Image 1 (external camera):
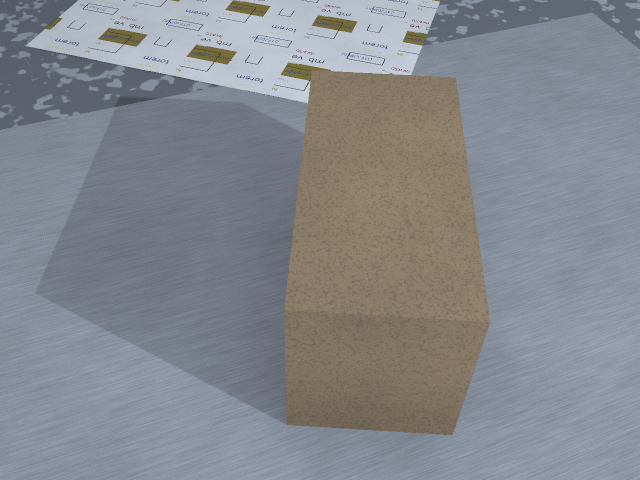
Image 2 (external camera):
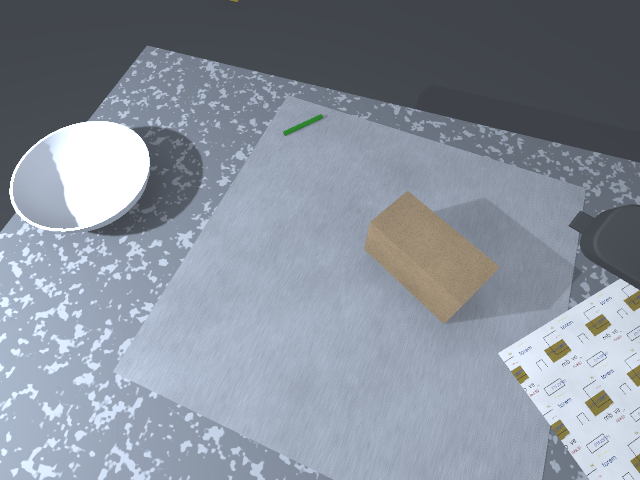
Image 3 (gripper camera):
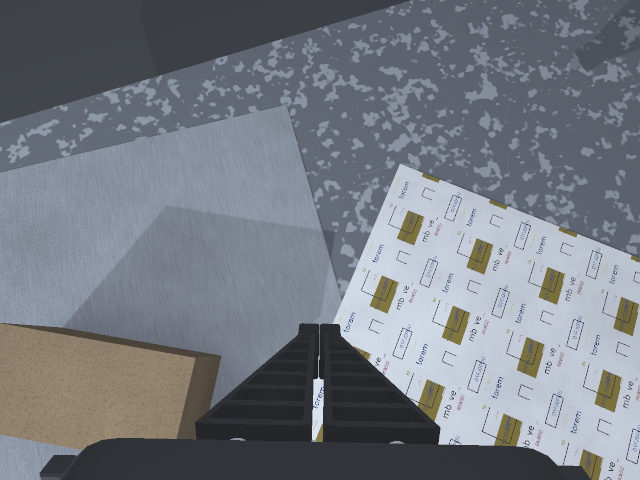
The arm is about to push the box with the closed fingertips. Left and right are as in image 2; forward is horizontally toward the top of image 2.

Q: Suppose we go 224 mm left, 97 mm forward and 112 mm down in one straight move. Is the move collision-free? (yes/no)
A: no
